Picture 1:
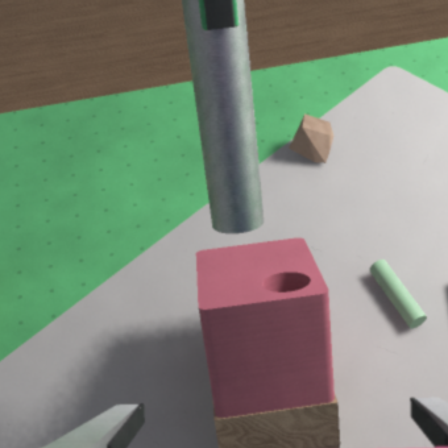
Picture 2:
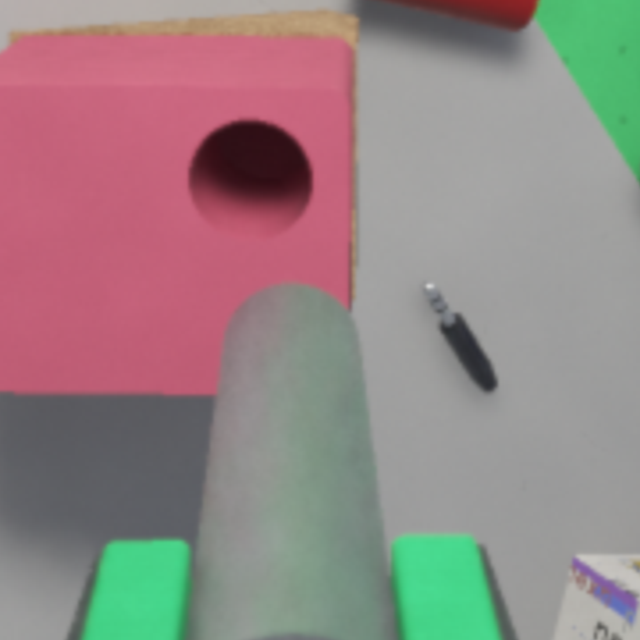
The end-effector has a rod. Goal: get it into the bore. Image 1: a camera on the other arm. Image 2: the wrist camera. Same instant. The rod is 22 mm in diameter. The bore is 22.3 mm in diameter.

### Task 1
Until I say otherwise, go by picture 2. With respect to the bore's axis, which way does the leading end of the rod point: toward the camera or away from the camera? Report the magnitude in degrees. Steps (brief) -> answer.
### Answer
If it were straight, the rod would be seen about 21° from end-on
It's seen about 20° from end-on
Its back end leans 21 - 20 = 1° toward the camera, so its leading end points away from the camera
Answer: away, 1°

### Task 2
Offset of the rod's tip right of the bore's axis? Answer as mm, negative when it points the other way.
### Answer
12.7

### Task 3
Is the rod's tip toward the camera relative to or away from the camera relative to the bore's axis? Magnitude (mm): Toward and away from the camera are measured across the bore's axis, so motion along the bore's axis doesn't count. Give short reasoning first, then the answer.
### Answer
Picture 2: leading end at (291, 348), bore at (250, 180)
Picture 1: leading end at (238, 223), bore at (286, 281)
Let g be the gap along the axis, d the offset away from picture 2's camera, and s the offset to the right in picture 2
s ≈ 12.7 mm
In picture 2 it looks 23.6 mm out along the axis: 0.26 g + 0.96 d - 0.09 s = 23.6
In picture 1 it looks 26.2 mm out along the axis: 0.91 g + 0.05 d - 0.41 s = 26.2
Solving: g = 33.6 mm, d = 16.7 mm
Answer: away, 16.7 mm

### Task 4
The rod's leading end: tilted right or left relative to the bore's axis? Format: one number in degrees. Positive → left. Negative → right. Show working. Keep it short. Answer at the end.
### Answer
Leading end at (291, 348)
50 mm back along its center line: (291, 484)
If it were straight, that would be at (271, 485)
The difference has a component of 19.4 px right
At about 7.82 px/mm, that's 19.4 / 7.82 = 2.5 mm
Its back end leans asin(2.5 / 50) = 3° that way, so its leading end points left
Answer: 3
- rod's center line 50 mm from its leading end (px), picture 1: (224, 101)
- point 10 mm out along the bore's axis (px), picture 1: (284, 261)
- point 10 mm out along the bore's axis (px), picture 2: (246, 194)
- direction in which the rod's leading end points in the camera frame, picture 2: [-0.03, -0.27, 0.96]
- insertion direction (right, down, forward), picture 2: [0.02, -0.27, 0.96]
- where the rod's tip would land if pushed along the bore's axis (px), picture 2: (300, 283)
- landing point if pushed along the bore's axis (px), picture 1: (246, 295)
